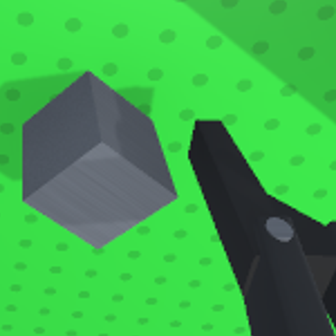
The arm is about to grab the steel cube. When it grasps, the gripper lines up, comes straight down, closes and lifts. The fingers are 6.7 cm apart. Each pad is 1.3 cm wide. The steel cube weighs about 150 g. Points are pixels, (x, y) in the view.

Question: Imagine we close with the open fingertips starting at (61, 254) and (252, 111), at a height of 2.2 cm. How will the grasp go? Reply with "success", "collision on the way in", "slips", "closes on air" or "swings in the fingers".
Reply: success
